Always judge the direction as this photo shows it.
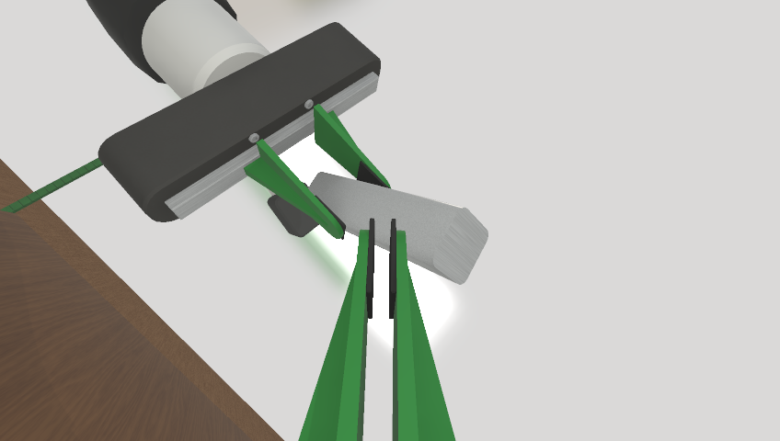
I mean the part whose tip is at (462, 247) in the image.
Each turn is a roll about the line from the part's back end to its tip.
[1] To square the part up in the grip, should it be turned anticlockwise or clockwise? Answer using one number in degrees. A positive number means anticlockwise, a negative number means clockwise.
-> -22

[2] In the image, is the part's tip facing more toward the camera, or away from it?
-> toward
